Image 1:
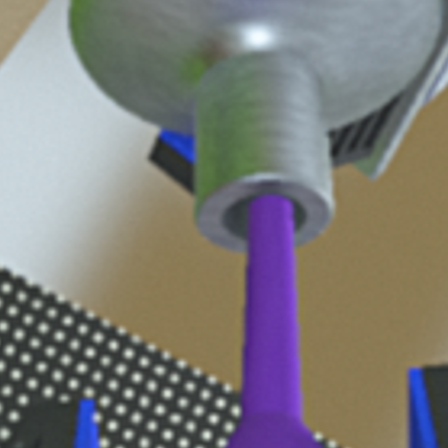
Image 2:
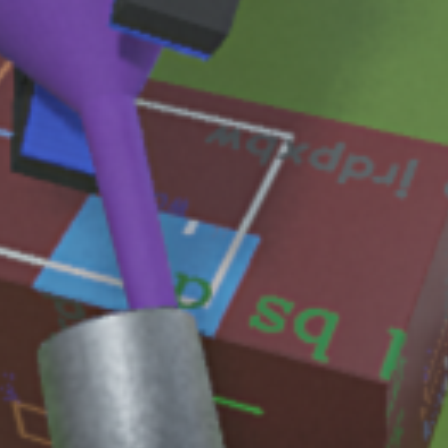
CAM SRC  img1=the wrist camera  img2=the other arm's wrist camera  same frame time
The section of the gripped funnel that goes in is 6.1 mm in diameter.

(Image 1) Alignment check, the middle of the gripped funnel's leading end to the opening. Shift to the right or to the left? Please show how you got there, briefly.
Leading end at (270, 207), opening at (264, 218)
Gap along the axis ≈ 1.5 mm
Pushed straight in, it lands at (269, 196)
Its miss has a component of 6.1 px to the right
Scale that way ≈ 8.81 px/mm
Offset = 6.1 / 8.81 = 0.7 mm
Answer: left

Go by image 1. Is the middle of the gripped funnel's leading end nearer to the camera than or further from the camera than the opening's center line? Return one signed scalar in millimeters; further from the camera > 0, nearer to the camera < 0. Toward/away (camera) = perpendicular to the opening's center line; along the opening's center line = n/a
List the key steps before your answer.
Image 1: leading end at (270, 207), opening at (264, 218)
Image 2: leading end at (155, 314), opening at (116, 335)
Let g be the gap along the axis, d the offset away from image 1's camera, and s the offset to the right in image 1
s ≈ 0.7 mm
In image 1 it looks -1.1 mm out along the axis: 0.84 g + 0.54 d = -1.1
In image 2 it looks 4.2 mm across the axis (right is positive): -0.92 d + 0.39 s = 4.2
Solving: g = 1.4 mm, d = -4.3 mm
Answer: -4.3

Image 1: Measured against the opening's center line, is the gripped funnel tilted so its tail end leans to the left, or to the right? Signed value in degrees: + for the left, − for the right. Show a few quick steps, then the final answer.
Leading end at (270, 207)
20 mm back along its center line: (270, 380)
If it were straight, that would be at (276, 379)
The difference has a component of 5.5 px to the left
At about 9.99 px/mm, that's 5.5 / 9.99 = 0.6 mm
Its tail end leans asin(0.6 / 20) = 2° that way, so its leading end points to the right
Answer: 2
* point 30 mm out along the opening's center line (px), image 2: (66, 75)
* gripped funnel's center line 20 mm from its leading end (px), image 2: (115, 142)
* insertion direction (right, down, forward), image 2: [0.25, 0.86, -0.46]
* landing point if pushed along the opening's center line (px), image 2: (157, 328)
